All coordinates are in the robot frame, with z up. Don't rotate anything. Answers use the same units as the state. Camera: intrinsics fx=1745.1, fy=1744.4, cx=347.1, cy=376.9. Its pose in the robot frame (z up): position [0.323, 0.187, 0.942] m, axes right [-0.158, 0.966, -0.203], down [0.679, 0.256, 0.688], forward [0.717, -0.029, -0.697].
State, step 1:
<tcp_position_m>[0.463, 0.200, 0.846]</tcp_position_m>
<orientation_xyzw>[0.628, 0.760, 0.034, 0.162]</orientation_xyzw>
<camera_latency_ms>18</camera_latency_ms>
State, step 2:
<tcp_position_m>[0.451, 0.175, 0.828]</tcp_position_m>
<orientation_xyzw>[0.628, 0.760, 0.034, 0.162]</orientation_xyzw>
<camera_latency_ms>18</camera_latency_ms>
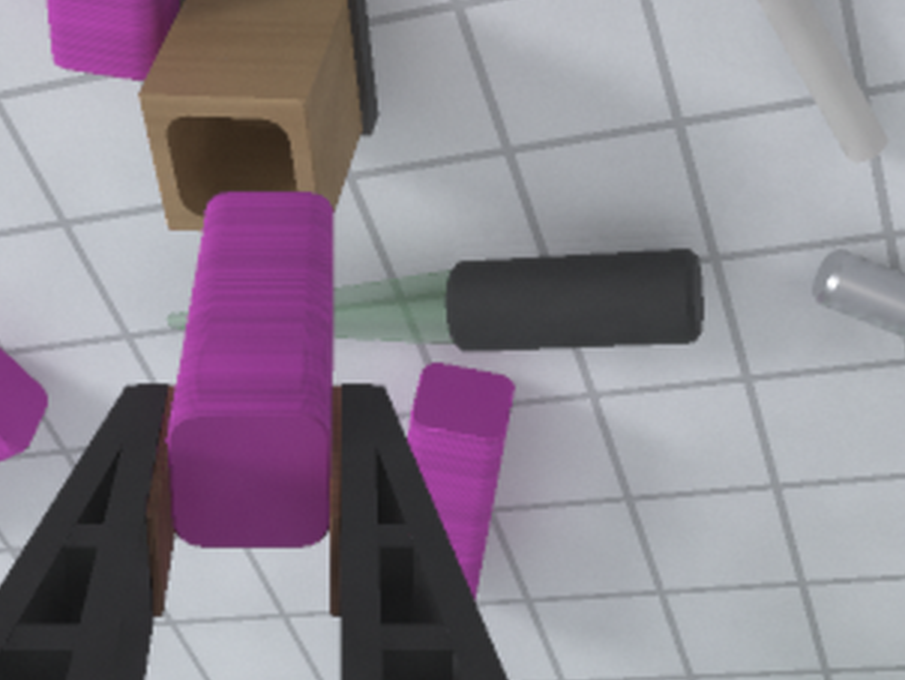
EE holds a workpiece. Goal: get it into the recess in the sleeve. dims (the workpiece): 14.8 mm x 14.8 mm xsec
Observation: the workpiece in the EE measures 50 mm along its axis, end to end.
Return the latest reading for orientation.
[0.628, 0.760, 0.034, 0.162]
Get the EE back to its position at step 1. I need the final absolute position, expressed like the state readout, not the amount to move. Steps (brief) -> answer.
Now at [0.451, 0.175, 0.828]
Move by [0.012, 0.025, 0.018]
x: 0.451 + 0.012 = 0.463
y: 0.175 + 0.025 = 0.200
z: 0.828 + 0.018 = 0.846
Answer: [0.463, 0.200, 0.846]
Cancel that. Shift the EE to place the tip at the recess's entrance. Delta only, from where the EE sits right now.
[0.003, -0.008, -0.016]
